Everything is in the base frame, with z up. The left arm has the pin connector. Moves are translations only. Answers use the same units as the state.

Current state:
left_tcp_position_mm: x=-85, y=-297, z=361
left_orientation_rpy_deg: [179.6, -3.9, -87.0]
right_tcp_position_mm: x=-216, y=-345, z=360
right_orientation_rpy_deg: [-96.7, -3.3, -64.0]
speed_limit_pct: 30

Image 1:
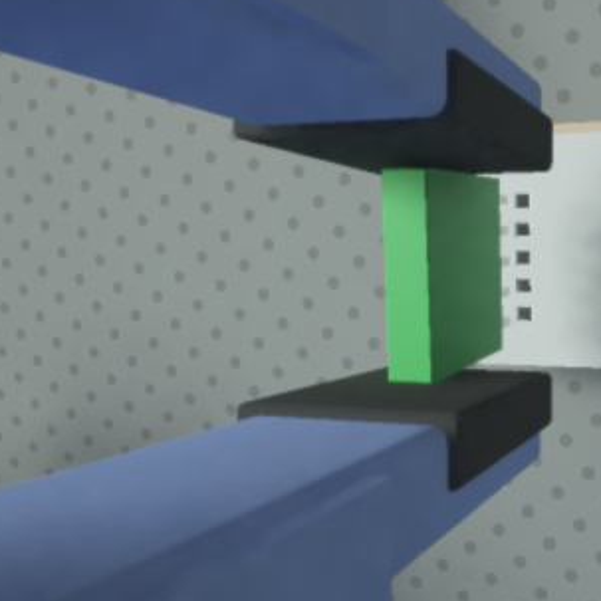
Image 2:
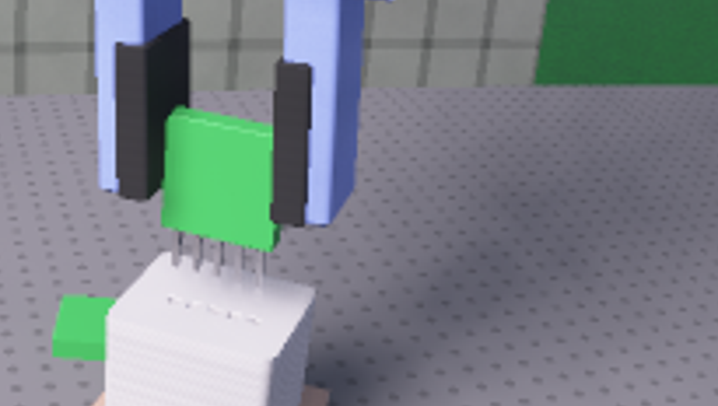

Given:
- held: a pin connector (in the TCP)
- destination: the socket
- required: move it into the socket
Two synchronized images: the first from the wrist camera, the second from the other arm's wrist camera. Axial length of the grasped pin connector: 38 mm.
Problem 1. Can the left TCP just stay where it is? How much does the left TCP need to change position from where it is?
x=0, y=0, z=0
